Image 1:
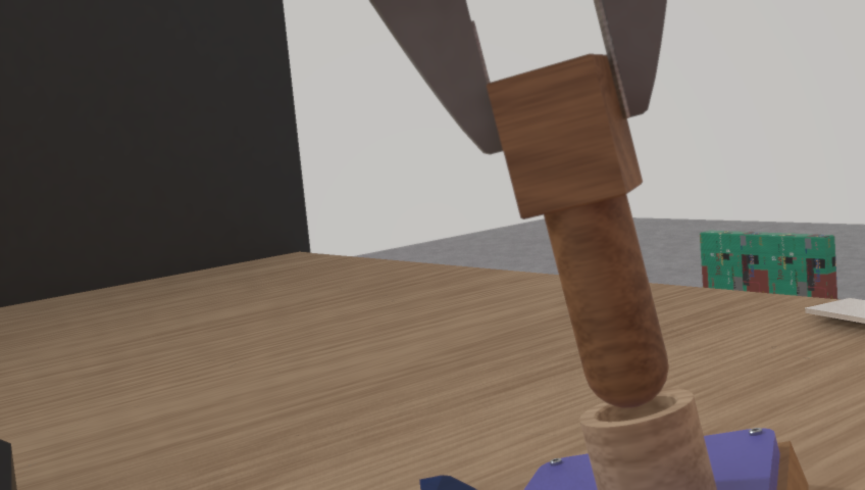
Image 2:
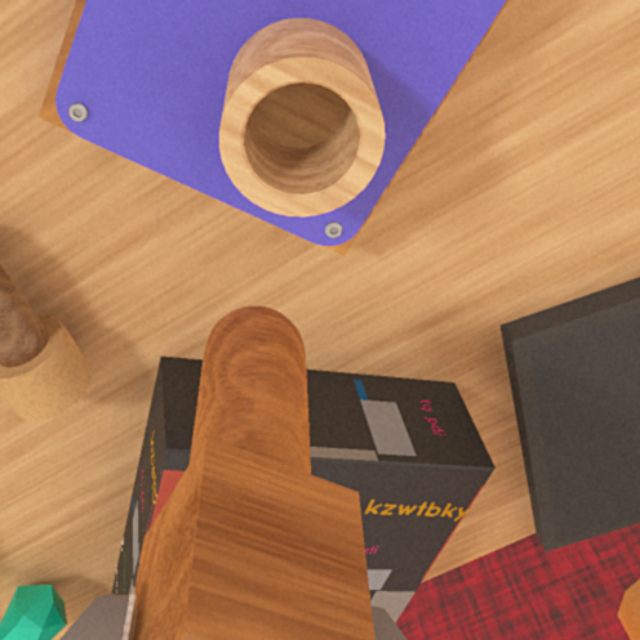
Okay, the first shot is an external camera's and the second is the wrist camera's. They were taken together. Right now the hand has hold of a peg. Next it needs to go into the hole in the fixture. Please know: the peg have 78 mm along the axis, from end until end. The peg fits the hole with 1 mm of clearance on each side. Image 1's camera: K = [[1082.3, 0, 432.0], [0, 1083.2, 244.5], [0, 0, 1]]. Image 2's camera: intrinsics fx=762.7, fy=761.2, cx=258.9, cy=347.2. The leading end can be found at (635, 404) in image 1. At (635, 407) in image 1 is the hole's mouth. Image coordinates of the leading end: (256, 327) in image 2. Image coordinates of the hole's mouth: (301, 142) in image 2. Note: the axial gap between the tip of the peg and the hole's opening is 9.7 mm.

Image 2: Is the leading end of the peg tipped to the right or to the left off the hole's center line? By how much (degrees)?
0°
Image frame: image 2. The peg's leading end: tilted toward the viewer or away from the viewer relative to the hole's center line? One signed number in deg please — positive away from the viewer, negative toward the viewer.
0
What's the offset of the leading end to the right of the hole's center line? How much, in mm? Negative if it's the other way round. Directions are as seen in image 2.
-8
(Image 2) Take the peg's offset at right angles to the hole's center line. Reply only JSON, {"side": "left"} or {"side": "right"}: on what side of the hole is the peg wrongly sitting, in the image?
{"side": "left"}
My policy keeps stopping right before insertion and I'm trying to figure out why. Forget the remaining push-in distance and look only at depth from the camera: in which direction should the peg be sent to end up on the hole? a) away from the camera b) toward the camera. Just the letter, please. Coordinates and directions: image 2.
b
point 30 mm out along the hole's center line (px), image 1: (607, 295)
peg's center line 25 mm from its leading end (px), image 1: (608, 298)
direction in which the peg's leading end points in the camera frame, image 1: [0.26, 0.96, 0.07]
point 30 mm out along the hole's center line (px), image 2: (306, 218)
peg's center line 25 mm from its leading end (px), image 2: (252, 411)
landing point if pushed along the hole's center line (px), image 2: (257, 300)
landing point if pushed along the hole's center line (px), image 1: (646, 445)
